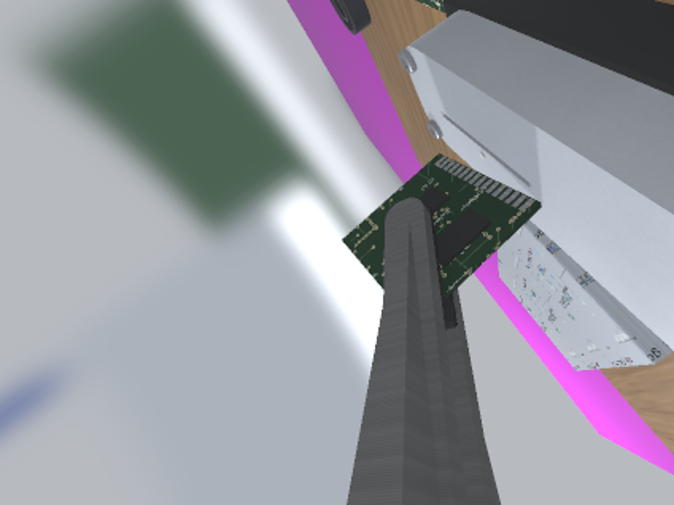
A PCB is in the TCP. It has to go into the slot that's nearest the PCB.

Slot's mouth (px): [480, 144]
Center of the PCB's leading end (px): [483, 175]
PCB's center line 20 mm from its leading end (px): [425, 229]
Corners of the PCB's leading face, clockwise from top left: [439, 152], [541, 201], [542, 206], [441, 156]
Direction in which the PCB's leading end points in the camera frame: [0.74, -0.66, 0.12]
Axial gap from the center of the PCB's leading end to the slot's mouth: 3 mm
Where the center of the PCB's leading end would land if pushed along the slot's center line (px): [494, 168]
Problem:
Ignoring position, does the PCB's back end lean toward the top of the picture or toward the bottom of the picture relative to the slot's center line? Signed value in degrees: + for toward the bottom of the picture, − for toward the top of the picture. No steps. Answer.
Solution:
+7
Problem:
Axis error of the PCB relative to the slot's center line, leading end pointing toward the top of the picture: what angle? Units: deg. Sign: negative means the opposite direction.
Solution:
+7
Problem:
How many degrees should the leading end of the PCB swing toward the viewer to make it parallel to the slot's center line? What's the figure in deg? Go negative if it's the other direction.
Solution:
+7
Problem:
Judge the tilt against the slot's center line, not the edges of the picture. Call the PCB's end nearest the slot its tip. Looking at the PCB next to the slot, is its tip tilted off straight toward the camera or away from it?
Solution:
Its tip is tilted off away from the camera.
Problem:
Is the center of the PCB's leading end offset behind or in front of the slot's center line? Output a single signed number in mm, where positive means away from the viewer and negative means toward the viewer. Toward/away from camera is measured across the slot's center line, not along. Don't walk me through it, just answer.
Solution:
+2
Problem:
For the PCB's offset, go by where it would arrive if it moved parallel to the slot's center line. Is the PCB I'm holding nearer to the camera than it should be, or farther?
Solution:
It's farther than it should be.
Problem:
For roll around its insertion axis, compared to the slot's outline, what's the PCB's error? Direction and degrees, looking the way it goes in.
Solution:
Counterclockwise 8°
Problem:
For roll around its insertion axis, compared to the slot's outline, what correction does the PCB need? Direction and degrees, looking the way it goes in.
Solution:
Clockwise 8°
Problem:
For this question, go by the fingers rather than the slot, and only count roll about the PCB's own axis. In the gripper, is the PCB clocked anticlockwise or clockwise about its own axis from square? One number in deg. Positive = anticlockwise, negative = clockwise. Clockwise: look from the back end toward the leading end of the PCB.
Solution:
-3
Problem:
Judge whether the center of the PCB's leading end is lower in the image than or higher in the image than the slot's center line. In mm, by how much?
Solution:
7 mm lower
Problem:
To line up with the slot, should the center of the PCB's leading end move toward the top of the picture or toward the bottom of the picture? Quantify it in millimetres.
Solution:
7 mm up
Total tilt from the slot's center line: 10 degrees
